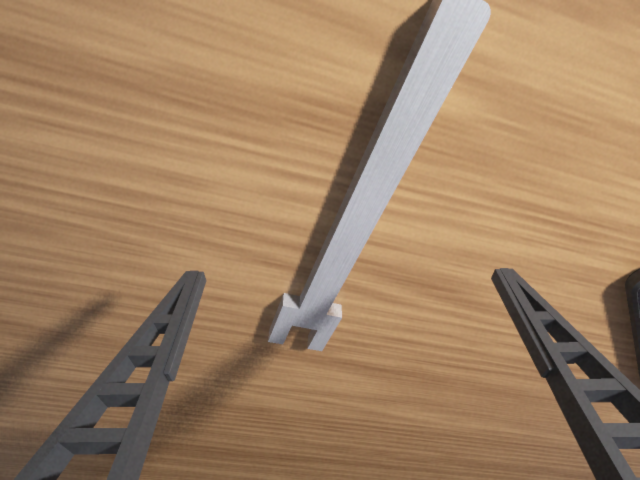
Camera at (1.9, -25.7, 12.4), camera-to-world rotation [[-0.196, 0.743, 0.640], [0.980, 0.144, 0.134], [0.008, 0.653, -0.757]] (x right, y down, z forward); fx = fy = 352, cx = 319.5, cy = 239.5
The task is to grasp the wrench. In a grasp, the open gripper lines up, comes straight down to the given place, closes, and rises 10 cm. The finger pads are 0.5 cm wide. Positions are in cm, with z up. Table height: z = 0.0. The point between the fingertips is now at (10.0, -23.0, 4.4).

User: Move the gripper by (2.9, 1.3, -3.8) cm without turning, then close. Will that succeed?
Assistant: Yes

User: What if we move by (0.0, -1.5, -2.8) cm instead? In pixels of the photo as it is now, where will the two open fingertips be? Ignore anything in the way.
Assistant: (182, 217) and (429, 215)

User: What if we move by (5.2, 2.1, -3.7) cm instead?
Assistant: (266, 296) and (451, 294)

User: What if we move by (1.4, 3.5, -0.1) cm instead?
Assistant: (303, 311) and (558, 309)

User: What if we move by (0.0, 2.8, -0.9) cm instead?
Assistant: (289, 267) and (552, 265)

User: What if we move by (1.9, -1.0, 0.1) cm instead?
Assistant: (176, 310) and (441, 307)
